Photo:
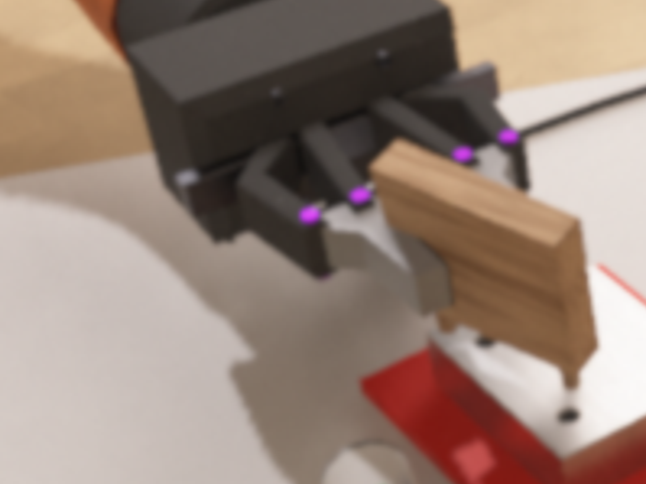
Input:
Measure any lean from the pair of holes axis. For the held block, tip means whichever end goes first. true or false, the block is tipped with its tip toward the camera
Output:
false

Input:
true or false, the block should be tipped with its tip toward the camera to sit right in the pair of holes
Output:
true

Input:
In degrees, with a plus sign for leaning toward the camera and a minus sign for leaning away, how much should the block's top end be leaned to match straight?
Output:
-11°

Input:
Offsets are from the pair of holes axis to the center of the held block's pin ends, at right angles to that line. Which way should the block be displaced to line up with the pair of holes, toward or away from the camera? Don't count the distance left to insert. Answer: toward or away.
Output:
toward

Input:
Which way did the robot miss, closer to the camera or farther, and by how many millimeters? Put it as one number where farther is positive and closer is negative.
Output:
+6.6 mm

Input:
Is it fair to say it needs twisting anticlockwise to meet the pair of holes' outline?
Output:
No

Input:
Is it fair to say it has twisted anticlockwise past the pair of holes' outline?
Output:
Yes

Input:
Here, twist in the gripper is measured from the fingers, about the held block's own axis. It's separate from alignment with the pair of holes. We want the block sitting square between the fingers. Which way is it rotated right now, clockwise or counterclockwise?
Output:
Right now it's rotated counterclockwise, by 24°.

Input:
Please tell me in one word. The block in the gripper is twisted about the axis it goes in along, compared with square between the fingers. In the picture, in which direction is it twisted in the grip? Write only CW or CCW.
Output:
CCW

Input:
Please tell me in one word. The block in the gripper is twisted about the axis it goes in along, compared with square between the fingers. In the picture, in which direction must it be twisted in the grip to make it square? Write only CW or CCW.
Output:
CW

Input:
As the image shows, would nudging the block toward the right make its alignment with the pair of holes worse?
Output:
No

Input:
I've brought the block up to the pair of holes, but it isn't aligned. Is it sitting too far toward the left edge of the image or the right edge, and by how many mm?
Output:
The left edge, 3.8 mm

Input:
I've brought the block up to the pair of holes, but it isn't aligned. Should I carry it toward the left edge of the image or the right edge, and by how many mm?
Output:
The right edge, 3.8 mm

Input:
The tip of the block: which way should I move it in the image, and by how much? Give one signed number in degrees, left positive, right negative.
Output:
2°

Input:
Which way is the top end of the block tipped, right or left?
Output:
It's tipped left.
